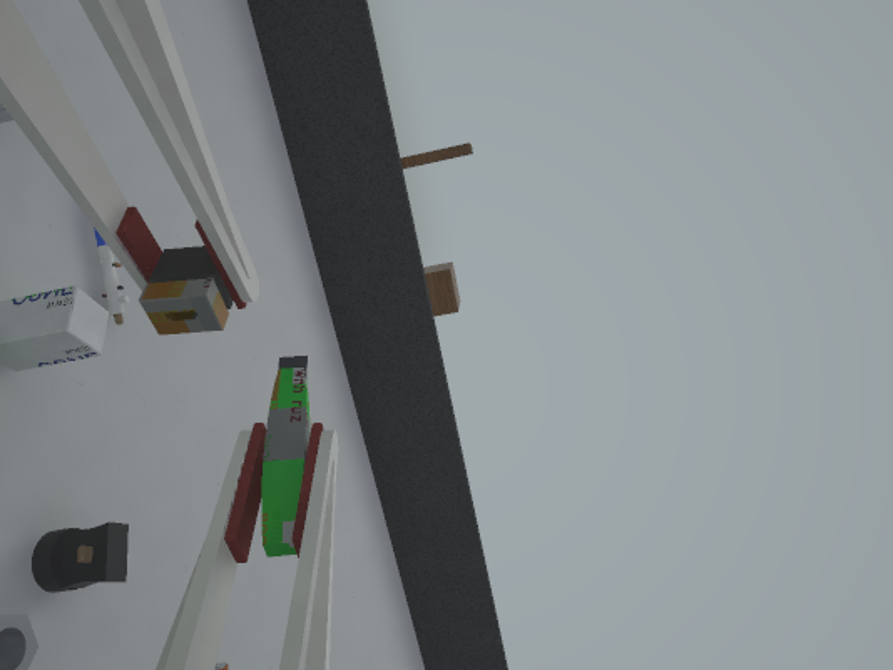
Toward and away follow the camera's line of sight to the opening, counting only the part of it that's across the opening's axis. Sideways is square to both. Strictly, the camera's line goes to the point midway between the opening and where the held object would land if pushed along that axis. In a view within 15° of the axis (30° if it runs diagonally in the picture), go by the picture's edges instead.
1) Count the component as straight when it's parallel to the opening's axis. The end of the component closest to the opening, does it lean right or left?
It leans left.
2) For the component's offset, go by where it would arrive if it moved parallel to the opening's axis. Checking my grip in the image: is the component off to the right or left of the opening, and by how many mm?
Right, 30 mm
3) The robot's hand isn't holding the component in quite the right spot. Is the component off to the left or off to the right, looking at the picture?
It's off to the right.
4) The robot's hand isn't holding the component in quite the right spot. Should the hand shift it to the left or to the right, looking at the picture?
It should shift it to the left.
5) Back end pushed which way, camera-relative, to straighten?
Away from the camera.
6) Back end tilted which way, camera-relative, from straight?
Toward the camera.
